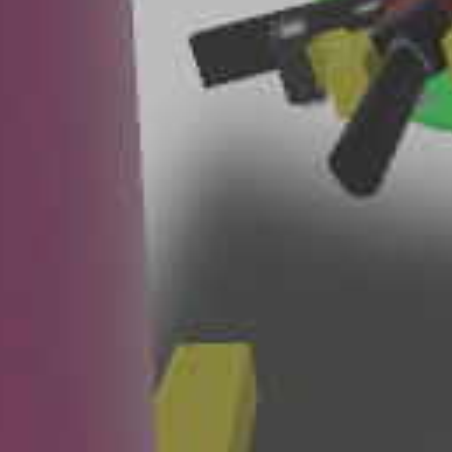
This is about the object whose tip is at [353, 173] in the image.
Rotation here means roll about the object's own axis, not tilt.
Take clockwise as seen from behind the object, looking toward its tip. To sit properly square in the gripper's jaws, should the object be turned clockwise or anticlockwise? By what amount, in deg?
Anticlockwise, 17°

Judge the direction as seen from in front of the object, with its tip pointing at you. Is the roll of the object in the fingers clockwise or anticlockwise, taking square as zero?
Anticlockwise
